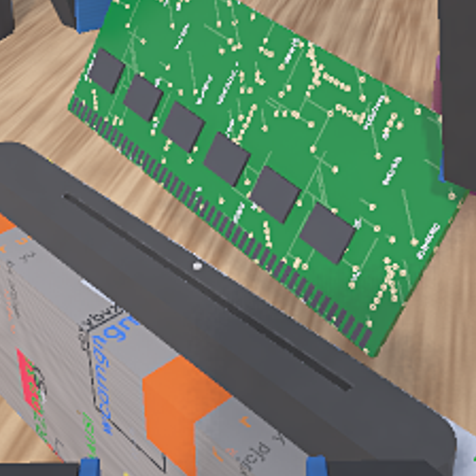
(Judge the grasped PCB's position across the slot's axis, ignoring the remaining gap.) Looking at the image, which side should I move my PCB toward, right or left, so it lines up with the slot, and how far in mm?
Left, 3.6 mm
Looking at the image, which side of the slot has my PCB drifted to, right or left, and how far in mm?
Right, 3.6 mm
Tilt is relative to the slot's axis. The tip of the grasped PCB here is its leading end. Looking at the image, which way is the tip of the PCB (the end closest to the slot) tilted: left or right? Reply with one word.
left
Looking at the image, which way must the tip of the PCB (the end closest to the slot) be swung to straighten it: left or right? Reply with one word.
right
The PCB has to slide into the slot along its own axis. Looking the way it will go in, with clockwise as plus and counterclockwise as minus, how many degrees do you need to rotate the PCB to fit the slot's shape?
+2°
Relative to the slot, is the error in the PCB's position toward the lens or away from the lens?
Toward the lens
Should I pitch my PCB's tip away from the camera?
Yes.
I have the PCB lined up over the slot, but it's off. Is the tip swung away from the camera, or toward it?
Toward the camera.
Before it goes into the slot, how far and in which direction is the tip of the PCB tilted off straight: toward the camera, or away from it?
10° toward the camera
